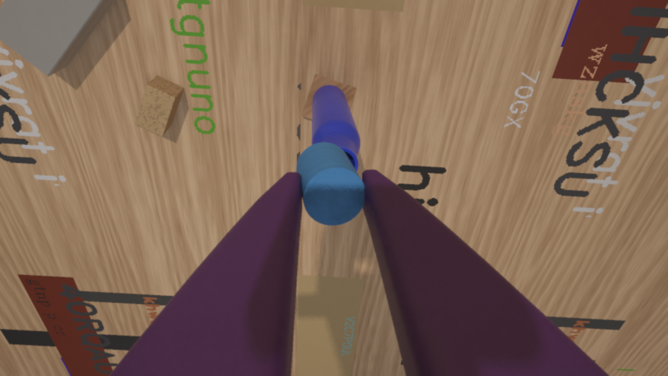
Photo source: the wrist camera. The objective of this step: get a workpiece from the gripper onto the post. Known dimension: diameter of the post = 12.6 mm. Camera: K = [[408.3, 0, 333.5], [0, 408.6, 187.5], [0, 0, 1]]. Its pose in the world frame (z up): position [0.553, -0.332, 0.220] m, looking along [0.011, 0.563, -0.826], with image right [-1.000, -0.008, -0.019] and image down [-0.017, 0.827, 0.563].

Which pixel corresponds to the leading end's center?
[322, 167]
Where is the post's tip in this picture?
[339, 165]
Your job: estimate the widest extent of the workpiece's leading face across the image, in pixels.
53
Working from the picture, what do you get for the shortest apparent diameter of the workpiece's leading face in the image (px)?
49
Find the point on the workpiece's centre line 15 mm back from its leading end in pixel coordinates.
[329, 185]
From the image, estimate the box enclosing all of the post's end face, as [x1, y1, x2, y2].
[321, 147, 358, 182]
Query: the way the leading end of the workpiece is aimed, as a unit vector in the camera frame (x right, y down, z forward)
[-0.16, -0.39, 0.91]
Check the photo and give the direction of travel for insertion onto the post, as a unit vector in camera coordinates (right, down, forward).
[-0.04, -0.40, 0.92]
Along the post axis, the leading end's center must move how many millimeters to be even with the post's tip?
2.9 mm
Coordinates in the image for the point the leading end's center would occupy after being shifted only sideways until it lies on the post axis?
[340, 168]
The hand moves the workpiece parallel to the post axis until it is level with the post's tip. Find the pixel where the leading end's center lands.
[322, 164]
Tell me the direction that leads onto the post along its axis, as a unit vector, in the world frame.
[0.06, 0.19, -0.98]
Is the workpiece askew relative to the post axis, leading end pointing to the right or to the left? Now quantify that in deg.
6.8° left
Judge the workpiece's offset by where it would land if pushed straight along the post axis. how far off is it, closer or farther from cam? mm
closer, 0.9 mm
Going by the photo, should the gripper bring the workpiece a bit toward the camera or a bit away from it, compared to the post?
A bit away from the camera, 0.9 mm.
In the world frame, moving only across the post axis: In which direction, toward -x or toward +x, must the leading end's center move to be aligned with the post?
-x
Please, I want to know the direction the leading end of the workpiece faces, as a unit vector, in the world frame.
[0.18, 0.19, -0.96]
